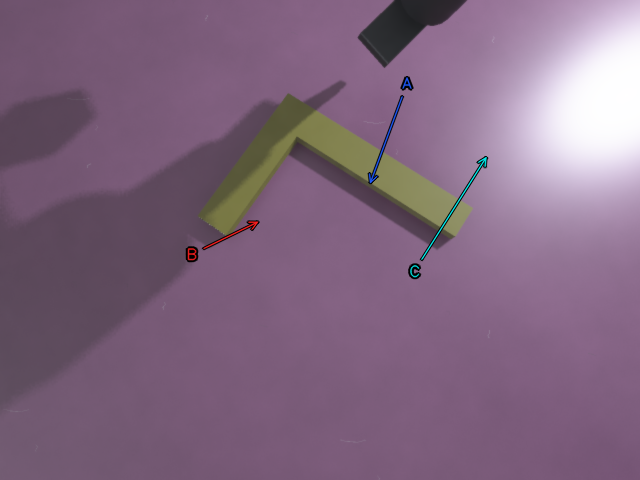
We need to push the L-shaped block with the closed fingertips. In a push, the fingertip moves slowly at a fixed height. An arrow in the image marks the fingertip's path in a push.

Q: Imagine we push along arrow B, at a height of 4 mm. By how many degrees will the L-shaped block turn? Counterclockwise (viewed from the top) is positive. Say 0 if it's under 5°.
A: 0

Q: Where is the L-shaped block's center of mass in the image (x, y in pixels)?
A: (326, 169)
